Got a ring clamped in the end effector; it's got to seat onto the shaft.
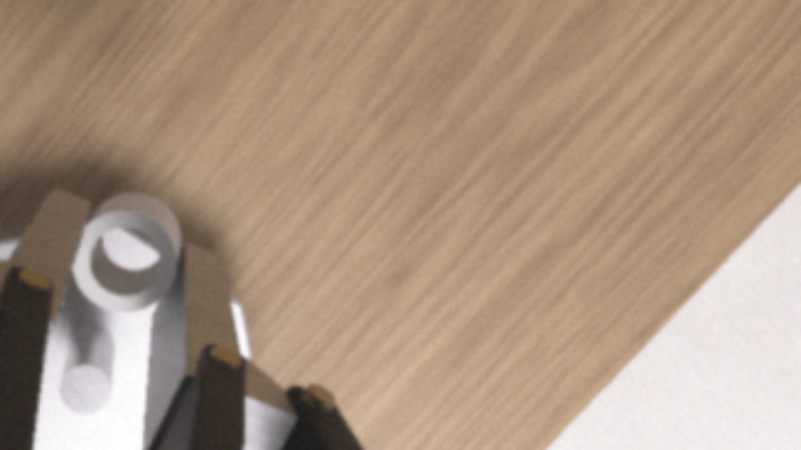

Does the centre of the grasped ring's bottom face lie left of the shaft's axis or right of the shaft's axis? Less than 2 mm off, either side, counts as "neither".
right
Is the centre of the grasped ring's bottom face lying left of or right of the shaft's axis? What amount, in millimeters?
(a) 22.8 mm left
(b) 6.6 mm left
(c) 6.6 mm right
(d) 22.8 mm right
c
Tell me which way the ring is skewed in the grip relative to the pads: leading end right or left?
right
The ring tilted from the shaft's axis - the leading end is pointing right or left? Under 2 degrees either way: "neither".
right
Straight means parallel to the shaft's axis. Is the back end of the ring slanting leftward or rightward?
It slants leftward.
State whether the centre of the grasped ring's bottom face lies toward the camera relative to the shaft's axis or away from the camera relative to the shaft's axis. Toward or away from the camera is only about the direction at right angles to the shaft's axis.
toward
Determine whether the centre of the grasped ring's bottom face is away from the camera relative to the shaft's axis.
no
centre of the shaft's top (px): [85, 390]
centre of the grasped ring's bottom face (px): [133, 238]
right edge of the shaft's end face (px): [112, 392]
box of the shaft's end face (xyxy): [59, 365, 112, 414]
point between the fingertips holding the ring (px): [122, 261]
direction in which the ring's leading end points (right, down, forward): [0.01, -0.18, 0.98]
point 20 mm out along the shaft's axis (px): [79, 431]
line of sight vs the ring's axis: 12 degrees
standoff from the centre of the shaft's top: 3.4 mm
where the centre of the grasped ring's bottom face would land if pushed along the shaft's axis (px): [134, 234]
